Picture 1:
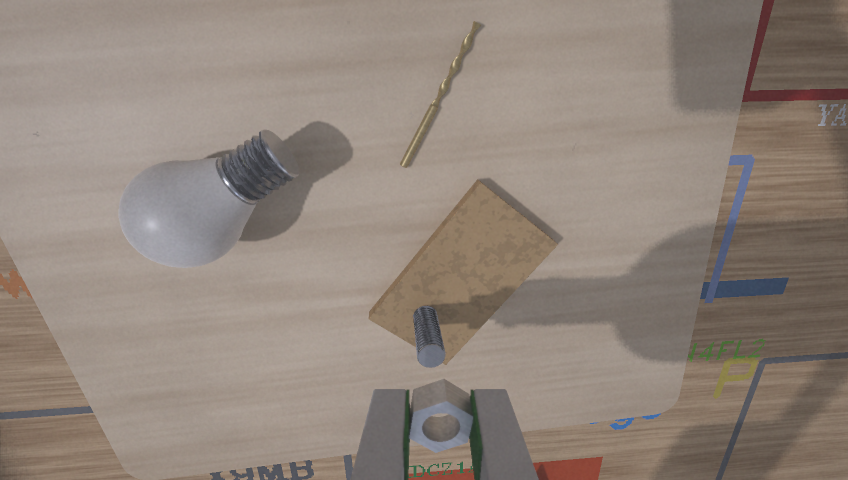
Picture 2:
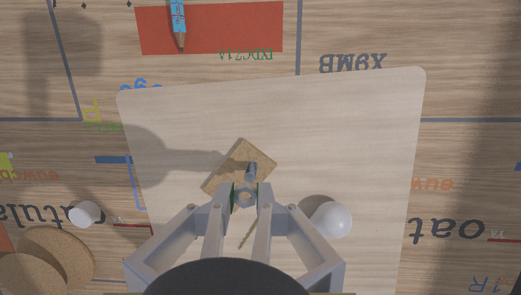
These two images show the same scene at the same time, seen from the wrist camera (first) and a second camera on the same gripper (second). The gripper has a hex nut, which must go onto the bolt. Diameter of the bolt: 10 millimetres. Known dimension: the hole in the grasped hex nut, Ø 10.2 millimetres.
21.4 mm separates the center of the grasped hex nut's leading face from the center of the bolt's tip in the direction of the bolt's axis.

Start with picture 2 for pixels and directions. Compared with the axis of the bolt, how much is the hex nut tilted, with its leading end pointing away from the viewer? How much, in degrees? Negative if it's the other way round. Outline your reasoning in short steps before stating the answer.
If it were straight, the hex nut would be seen about 32° from end-on
It's seen about 31° from end-on
Its rear end leans 32 - 31 = 1° toward the viewer, so its leading end points away from the viewer
Answer: 1
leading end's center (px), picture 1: x=438, y=403
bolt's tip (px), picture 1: x=431, y=356
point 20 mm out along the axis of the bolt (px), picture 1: x=438, y=401
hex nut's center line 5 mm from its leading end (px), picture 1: x=440, y=417
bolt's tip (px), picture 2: x=249, y=178
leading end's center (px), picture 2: x=246, y=192
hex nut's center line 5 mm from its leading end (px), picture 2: x=245, y=195
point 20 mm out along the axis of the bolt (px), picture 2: x=246, y=190
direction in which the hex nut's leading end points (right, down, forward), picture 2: [0.03, -0.33, 0.94]
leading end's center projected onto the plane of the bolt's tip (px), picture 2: x=249, y=178
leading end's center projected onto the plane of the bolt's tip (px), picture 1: x=431, y=355
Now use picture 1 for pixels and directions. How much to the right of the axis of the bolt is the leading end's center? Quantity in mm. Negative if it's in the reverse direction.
0.1
